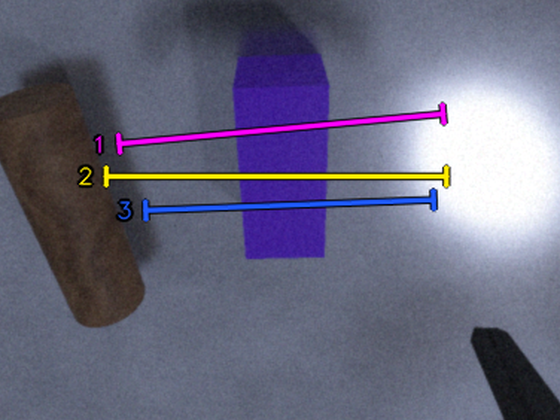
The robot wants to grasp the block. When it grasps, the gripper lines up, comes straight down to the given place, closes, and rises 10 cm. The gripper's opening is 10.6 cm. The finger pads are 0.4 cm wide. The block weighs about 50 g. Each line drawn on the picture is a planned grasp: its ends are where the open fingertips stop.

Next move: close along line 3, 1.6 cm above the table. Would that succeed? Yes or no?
Yes
